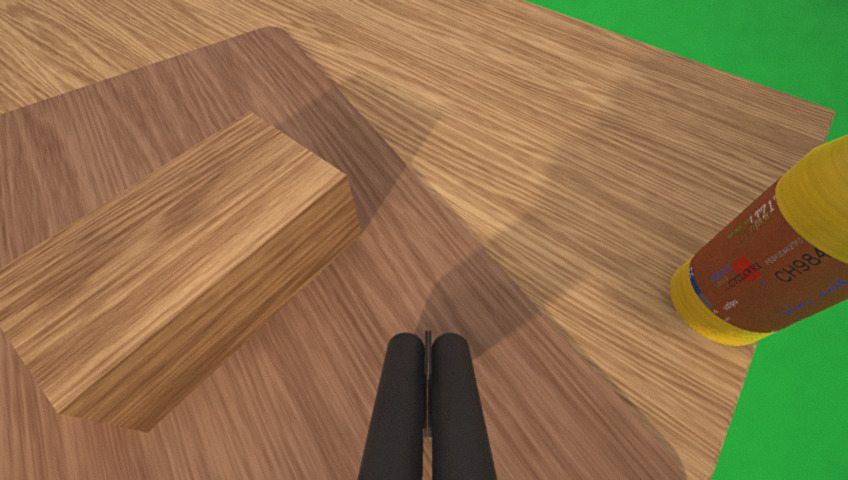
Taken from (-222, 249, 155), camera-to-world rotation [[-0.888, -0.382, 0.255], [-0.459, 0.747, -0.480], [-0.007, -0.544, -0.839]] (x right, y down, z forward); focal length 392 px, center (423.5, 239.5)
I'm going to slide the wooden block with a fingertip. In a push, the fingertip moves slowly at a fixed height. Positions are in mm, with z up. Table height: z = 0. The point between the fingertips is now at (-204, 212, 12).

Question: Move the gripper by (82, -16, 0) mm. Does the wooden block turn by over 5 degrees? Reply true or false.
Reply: true

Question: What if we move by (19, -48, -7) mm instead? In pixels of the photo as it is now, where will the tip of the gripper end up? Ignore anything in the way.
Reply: (439, 247)

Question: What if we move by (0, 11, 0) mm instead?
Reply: (413, 386)

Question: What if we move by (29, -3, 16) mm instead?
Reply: (358, 297)
